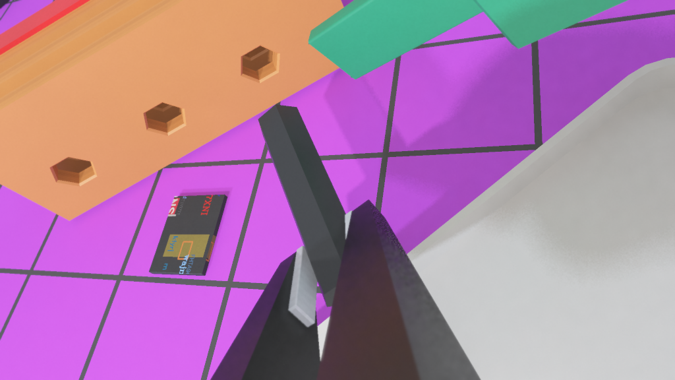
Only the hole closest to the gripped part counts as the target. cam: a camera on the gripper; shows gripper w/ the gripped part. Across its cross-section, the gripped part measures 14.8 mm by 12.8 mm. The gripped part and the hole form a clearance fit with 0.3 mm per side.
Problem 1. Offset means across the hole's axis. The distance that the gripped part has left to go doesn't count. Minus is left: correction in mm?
1.5 mm

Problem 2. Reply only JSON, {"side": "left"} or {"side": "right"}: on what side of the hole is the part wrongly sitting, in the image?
{"side": "left"}

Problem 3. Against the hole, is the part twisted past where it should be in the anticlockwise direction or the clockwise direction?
anticlockwise

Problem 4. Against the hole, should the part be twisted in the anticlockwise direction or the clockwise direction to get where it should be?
clockwise

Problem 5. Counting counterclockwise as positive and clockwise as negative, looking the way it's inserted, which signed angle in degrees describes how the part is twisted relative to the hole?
14°

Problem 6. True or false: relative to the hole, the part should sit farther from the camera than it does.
True

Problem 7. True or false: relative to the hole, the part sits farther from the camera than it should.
False

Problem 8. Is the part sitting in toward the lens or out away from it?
in
